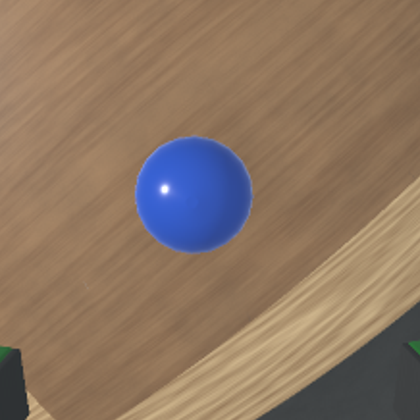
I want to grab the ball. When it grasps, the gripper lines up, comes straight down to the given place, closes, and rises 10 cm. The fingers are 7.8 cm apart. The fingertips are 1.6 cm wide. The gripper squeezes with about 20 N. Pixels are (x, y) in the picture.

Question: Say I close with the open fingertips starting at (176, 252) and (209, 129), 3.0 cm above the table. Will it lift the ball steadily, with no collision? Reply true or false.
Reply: true
